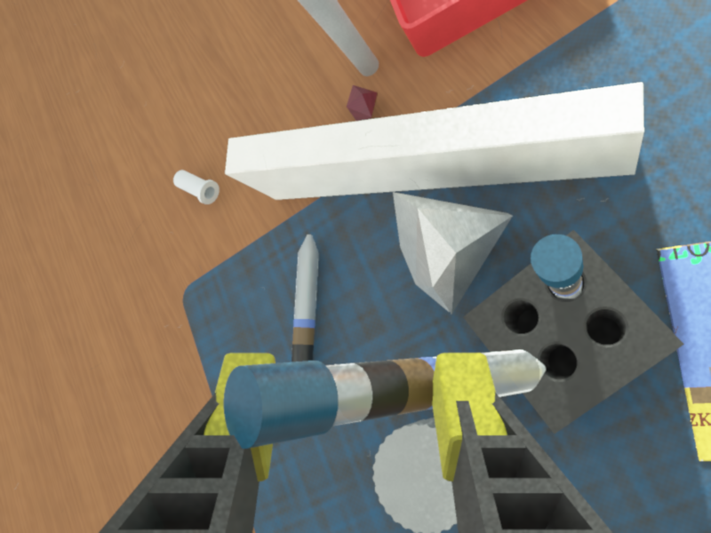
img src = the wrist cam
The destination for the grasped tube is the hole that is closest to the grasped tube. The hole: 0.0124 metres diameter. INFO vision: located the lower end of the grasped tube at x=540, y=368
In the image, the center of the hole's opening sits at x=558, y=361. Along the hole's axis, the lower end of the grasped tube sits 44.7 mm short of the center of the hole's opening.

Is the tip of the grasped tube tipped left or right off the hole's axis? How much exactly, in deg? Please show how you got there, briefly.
Tip at x=540, y=368
50 mm back along its center line: x=414, y=384
If it were straight, that would be at x=515, y=372
The difference has a component of 107.3 px left
At about 5.03 px/mm, that's 107.3 / 5.03 = 21.3 mm
Its tail end leans asin(21.3 / 50) = 25° that way, so its tip points right
So: Right, 25°

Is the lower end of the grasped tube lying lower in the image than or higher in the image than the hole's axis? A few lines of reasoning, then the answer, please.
Tip at x=540, y=368, hole at x=558, y=361
Gap along the axis ≈ 44.7 mm
Pushed straight in, it lands at x=552, y=366
Its miss has a component of 5.0 px toward the bottom of the picture
Scale that way ≈ 2.92 px/mm
Offset = 5.0 / 2.92 = 1.7 mm
So: Lower

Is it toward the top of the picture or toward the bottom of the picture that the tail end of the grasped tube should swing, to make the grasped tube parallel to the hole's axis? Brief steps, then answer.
Tip at x=540, y=368
50 mm back along its center line: x=414, y=384
If it were straight, that would be at x=515, y=372
The difference has a component of 14.5 px toward the bottom of the picture
At about 5.17 px/mm, that's 14.5 / 5.17 = 2.8 mm
Its tail end leans asin(2.8 / 50) = 3° that way, so its tip points toward the top of the picture
So: Up

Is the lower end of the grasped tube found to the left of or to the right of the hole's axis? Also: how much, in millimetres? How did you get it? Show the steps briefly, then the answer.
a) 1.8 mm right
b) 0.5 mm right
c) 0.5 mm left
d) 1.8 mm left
Tip at x=540, y=368, hole at x=558, y=361
Gap along the axis ≈ 44.7 mm
Pushed straight in, it lands at x=552, y=366
Its miss has a component of 5.4 px left
Scale that way ≈ 3.06 px/mm
Offset = 5.4 / 3.06 = 1.8 mm
So: d
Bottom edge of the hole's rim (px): x=559, y=379
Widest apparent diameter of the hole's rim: 38 px
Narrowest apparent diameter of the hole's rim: 35 px
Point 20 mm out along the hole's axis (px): x=553, y=361
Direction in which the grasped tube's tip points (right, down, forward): [0.76, 0.06, 0.64]
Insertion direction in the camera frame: [0.42, 0.16, 0.89]
